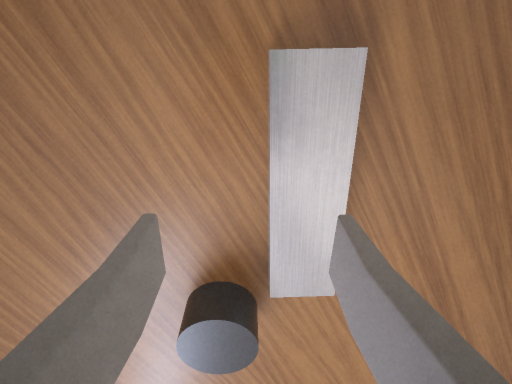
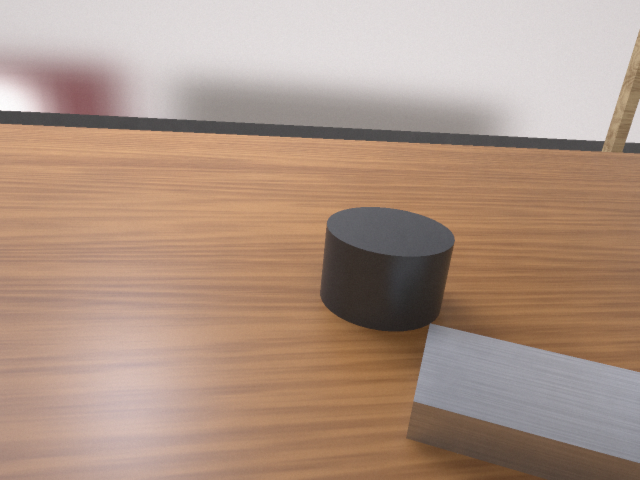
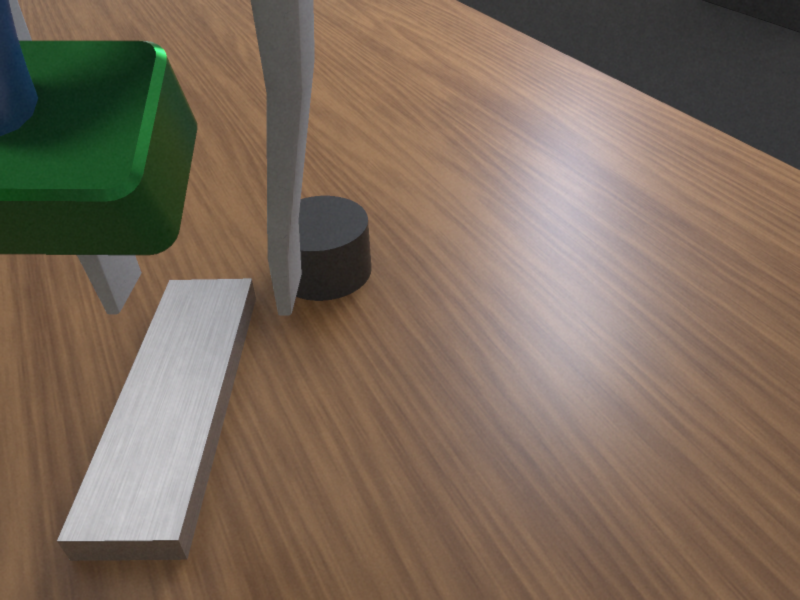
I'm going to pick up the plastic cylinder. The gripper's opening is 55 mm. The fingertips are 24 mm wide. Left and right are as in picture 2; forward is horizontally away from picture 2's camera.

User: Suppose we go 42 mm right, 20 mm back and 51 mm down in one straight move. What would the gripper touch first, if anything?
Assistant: Nothing
